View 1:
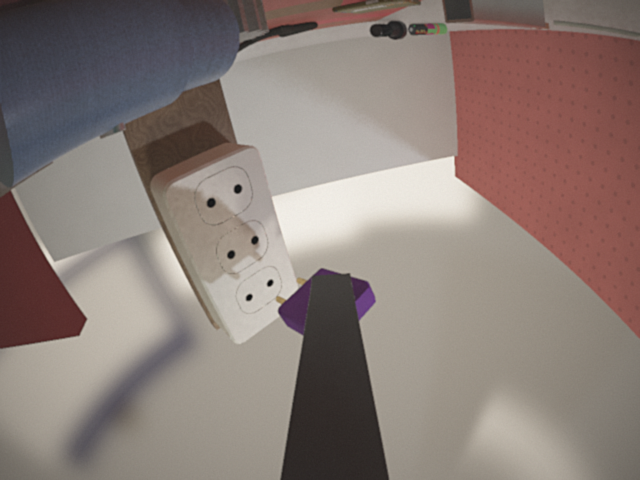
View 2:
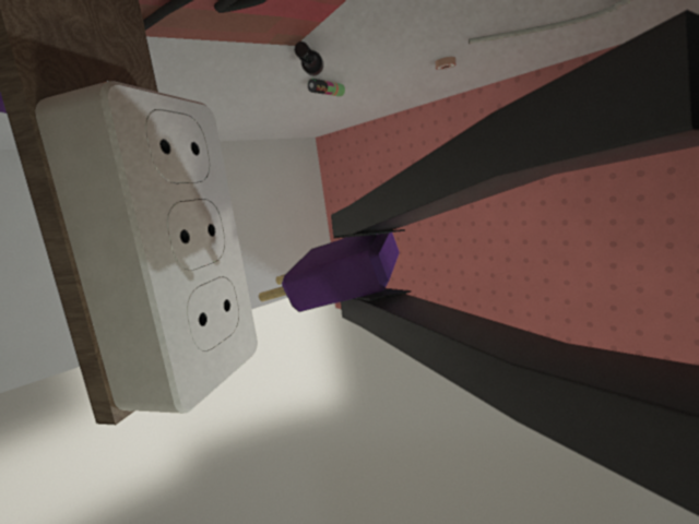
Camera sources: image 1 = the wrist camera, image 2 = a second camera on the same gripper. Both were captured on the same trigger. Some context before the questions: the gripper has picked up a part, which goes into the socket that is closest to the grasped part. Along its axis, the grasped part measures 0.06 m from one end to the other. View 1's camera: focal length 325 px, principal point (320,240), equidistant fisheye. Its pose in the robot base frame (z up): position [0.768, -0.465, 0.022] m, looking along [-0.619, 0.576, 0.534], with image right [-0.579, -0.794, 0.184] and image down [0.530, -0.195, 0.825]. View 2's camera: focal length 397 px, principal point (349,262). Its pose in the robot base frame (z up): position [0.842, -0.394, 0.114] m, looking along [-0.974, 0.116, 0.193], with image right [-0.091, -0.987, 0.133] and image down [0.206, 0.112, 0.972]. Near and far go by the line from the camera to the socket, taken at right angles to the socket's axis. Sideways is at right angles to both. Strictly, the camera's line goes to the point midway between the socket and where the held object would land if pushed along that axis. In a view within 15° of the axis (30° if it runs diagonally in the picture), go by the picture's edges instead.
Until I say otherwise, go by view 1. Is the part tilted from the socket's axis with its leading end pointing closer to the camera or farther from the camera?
farther

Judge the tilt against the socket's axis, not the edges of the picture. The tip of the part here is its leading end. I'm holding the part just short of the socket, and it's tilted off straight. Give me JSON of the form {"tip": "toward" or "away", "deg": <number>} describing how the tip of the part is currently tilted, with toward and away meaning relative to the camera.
{"tip": "away", "deg": 11}

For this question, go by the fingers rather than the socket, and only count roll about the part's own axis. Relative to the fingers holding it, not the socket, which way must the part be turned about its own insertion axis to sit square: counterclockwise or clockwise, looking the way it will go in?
Clockwise

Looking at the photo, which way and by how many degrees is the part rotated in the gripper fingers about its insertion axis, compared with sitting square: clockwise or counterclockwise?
counterclockwise, 16°

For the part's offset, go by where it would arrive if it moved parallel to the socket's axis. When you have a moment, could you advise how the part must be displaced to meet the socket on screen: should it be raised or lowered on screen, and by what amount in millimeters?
Lowered, 11.8 mm

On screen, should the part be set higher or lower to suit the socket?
lower

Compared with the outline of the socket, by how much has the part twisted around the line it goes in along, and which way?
Anticlockwise, 8°.

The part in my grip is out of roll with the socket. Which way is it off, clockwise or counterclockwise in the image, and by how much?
Counterclockwise, by 8°.

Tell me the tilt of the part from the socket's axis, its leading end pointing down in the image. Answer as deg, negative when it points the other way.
5
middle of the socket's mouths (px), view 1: (259,290)
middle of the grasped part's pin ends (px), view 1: (288,289)
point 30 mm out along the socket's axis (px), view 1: (284,308)
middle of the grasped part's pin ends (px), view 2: (269,288)
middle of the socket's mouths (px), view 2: (215,312)
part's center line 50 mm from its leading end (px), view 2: (367,260)
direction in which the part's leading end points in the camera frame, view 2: [-0.90, 0.27, 0.33]
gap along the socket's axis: 24.8 mm
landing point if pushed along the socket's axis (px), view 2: (224,291)
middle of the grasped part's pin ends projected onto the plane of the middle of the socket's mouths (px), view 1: (267,275)

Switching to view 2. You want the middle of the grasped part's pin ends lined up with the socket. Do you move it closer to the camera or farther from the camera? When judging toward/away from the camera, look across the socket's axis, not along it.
closer

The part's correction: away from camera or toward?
Toward the camera.
